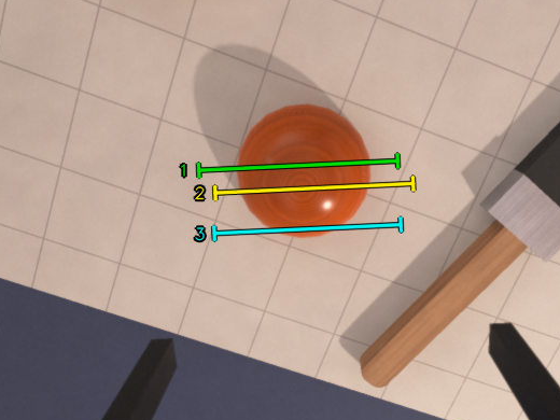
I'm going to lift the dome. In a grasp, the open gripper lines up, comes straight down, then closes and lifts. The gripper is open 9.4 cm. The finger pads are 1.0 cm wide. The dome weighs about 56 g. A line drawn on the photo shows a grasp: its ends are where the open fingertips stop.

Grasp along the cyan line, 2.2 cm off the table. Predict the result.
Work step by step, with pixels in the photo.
Open fingertips: (214, 233) and (400, 224)
Way in: clear.
The fingers overlap it by 0.7 cm from their tips.
They meet a corner or a slope.
That's too steep for friction to hold.
Answer: It slips out as the fingers close.
